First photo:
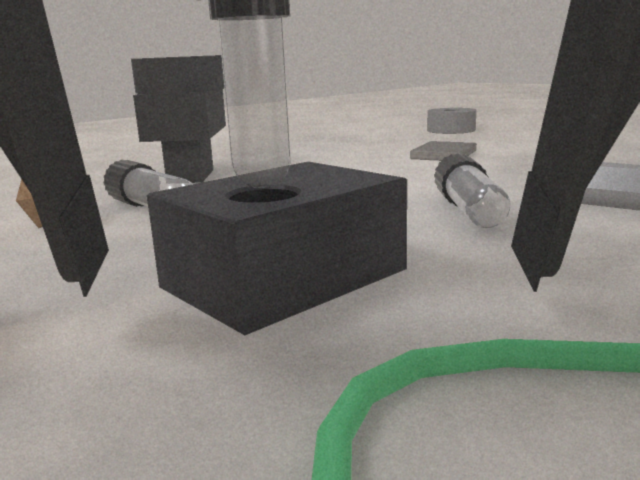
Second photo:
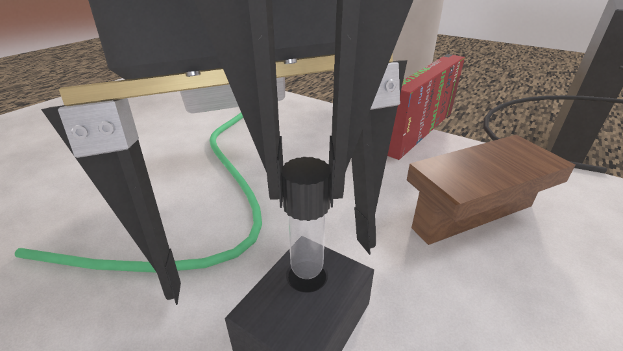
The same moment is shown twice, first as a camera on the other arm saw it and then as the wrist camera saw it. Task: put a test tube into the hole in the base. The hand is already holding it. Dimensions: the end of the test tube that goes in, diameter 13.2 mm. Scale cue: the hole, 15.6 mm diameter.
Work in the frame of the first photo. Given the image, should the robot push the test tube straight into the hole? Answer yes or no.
Yes. It's lined up and straight, so slide it straight in.
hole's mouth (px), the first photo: (263, 193)
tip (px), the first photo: (263, 187)
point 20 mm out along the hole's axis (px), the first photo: (257, 102)
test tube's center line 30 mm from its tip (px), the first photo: (252, 47)
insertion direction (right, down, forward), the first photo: [0.04, 0.95, 0.31]
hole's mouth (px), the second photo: (307, 274)
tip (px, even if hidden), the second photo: (307, 272)
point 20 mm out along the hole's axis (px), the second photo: (306, 239)
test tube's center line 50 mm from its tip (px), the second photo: (306, 171)
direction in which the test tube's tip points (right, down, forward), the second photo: [0.00, 0.82, 0.57]
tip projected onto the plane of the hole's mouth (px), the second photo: (307, 274)
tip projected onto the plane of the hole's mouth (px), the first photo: (263, 192)
